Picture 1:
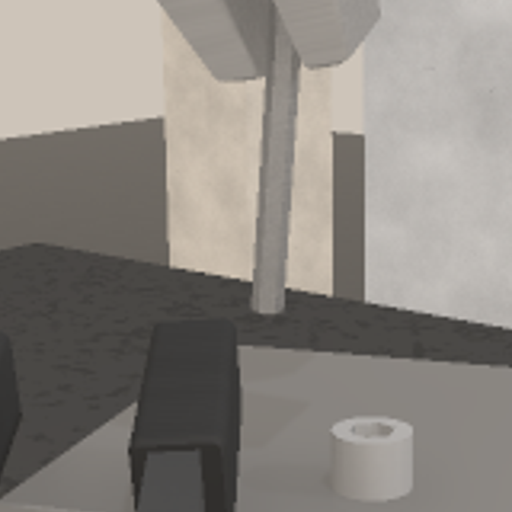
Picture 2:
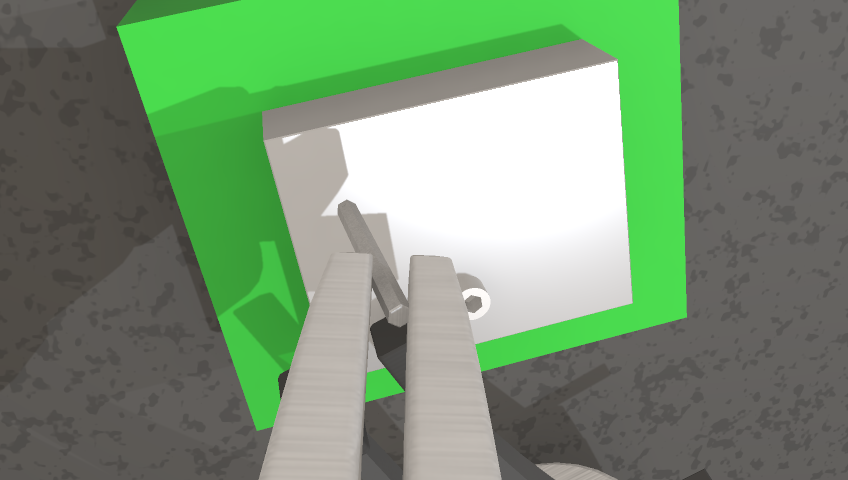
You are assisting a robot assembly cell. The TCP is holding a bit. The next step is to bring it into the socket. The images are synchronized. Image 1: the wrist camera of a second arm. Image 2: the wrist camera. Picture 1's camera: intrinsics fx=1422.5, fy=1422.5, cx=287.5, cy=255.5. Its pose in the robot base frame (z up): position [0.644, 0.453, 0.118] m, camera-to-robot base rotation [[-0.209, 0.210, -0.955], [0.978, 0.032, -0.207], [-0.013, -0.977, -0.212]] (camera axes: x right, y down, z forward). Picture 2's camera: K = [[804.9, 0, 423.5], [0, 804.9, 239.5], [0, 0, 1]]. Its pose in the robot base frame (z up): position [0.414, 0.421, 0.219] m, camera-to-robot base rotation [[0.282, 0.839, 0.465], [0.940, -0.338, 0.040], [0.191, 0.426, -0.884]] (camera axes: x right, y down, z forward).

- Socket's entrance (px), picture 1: [372, 430]
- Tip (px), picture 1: [267, 311]
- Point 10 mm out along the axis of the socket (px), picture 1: [372, 332]
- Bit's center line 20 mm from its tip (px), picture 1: [277, 151]
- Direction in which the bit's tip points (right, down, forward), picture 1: [-0.07, 0.97, 0.24]
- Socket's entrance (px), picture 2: [472, 304]
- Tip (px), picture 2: [346, 208]
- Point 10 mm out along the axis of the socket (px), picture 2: [484, 328]
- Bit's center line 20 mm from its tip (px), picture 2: [367, 251]
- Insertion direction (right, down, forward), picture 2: [-0.19, -0.43, 0.88]
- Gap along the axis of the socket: 3.0 mm
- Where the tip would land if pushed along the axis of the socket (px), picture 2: [344, 202]
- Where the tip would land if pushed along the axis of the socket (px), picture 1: [267, 335]
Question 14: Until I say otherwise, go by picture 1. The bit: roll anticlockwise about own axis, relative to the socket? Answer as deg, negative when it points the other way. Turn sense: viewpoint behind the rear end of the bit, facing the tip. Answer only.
-13.2
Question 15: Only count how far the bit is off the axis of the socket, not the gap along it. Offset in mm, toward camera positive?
-35.7 mm
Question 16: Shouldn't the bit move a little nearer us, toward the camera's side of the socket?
Yes
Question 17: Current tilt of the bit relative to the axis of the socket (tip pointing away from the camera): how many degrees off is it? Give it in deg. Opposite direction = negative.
1.5
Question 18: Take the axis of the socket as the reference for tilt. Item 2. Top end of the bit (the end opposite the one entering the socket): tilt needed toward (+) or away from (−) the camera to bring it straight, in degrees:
-1.5°
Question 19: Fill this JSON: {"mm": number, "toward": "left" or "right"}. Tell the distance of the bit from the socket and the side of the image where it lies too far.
{"mm": 11.4, "toward": "left"}
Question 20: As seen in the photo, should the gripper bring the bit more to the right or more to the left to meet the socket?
It should bring it more to the right.
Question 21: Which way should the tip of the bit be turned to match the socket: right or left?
Right
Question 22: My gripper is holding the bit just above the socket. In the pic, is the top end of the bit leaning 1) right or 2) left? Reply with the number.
1
